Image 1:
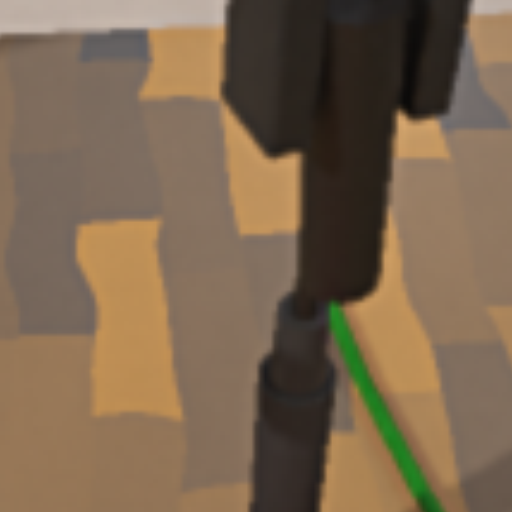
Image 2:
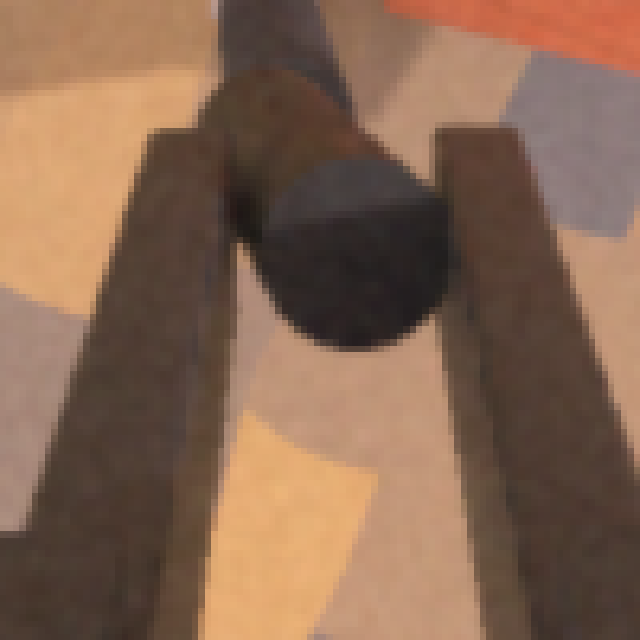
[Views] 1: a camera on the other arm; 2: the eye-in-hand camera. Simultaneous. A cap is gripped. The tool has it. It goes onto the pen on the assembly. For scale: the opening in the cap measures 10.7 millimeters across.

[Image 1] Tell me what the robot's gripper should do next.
Swing the cap's tail end 2.1° to the right and 5.4° away from the viewer, pivoting on its leading end. Shift the cap 4.8 mm to the left and 1.7 mm away from the viewer. Then slide it straight on.

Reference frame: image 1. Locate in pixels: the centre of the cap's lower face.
(339, 272)

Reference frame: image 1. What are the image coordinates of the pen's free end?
(308, 264)

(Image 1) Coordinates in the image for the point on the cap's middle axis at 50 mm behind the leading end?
(355, 16)

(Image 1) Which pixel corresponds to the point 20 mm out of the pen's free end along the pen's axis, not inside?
(317, 166)

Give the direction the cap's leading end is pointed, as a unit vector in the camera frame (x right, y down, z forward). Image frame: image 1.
[0.02, 0.61, 0.79]

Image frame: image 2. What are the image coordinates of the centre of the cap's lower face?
(265, 138)

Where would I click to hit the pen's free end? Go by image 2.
(301, 180)

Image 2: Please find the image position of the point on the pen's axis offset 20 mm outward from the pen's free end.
(312, 235)

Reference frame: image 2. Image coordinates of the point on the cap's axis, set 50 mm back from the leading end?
(348, 243)

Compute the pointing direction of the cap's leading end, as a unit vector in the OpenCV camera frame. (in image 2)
[-0.13, -0.13, 0.98]

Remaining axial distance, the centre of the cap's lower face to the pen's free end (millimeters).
0.8 mm

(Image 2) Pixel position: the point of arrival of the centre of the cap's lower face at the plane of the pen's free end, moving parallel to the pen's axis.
(265, 137)

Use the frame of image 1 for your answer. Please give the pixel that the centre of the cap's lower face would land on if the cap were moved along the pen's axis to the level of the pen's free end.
(338, 276)
